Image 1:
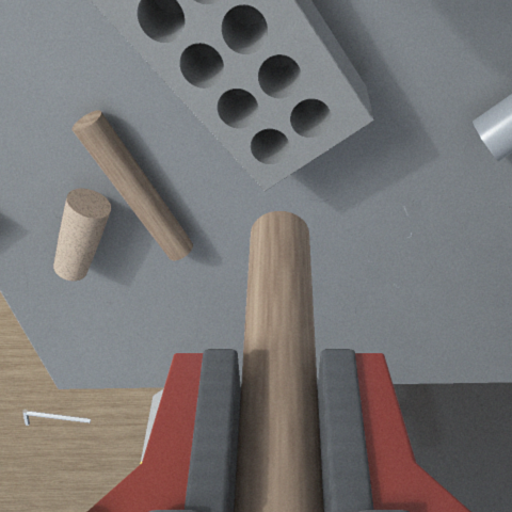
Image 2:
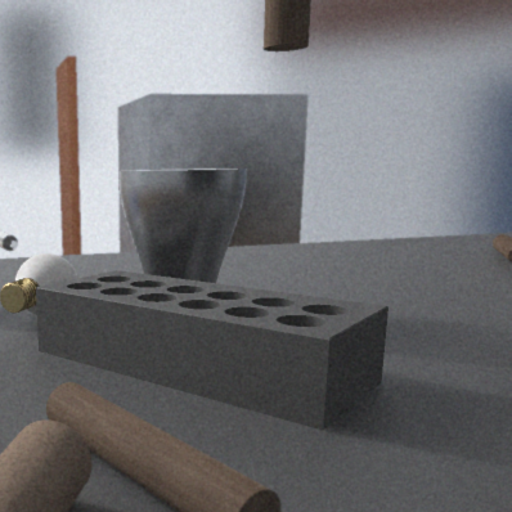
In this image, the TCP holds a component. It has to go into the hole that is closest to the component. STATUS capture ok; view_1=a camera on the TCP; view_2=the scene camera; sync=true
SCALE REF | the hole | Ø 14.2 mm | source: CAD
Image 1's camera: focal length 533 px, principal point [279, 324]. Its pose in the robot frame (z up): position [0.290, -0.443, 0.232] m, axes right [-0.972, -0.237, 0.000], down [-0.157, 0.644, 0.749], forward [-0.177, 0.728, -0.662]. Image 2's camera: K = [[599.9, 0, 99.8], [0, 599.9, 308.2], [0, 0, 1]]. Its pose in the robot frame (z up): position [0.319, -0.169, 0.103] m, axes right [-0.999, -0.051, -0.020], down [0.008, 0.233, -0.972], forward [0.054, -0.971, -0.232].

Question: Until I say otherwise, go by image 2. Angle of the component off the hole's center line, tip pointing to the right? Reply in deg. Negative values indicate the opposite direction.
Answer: 0
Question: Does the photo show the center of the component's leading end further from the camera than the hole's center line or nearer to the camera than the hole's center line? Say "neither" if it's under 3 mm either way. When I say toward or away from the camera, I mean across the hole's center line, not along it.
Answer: neither
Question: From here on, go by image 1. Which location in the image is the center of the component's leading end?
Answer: [280, 235]
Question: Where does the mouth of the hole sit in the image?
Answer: [279, 77]
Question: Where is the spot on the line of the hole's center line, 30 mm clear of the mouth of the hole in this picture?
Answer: [279, 123]
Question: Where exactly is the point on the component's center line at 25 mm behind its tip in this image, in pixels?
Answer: [279, 317]
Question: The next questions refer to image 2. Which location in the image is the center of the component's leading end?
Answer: [285, 47]
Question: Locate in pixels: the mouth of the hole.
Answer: [273, 302]
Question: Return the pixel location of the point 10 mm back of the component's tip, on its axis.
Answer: [287, 12]
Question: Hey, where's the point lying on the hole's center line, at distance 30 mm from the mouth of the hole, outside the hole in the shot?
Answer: [277, 212]
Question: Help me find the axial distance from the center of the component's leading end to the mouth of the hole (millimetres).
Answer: 80
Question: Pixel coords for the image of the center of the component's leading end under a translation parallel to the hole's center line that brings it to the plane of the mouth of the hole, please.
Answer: [273, 302]
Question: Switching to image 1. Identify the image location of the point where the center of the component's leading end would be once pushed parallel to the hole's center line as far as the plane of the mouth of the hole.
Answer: [279, 78]
